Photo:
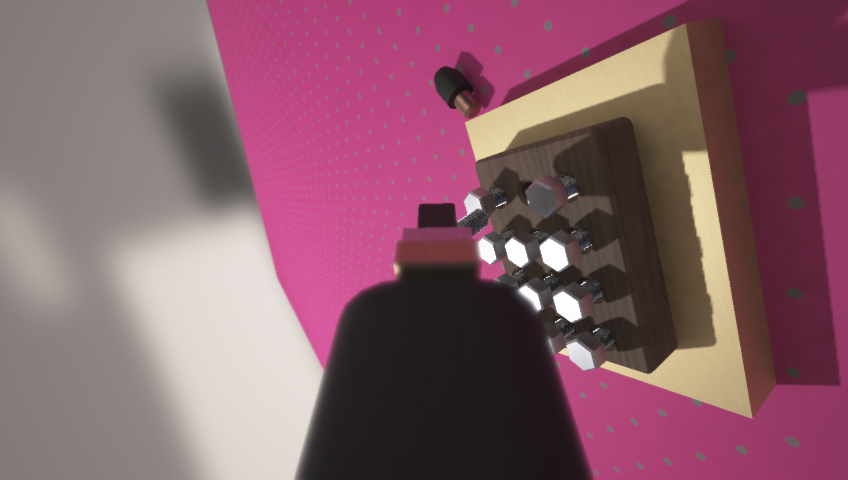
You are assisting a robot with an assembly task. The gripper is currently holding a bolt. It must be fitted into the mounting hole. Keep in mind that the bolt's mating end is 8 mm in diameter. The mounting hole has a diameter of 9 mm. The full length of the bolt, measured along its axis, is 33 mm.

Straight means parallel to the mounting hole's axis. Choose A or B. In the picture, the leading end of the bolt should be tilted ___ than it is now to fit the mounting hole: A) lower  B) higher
A

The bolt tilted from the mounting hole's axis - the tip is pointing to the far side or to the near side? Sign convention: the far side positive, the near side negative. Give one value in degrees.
1

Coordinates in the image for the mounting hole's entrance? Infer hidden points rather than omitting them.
[528, 192]

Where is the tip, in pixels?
[481, 217]

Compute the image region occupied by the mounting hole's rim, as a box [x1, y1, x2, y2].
[519, 182, 536, 203]

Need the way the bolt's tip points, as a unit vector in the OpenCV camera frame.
[0.72, -0.51, 0.47]

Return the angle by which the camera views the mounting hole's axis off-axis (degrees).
46

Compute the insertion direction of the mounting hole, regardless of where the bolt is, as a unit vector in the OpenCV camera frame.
[0.81, -0.36, 0.46]

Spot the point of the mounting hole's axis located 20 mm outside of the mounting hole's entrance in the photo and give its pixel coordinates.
[492, 208]

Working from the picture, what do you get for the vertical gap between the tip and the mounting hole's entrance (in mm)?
26
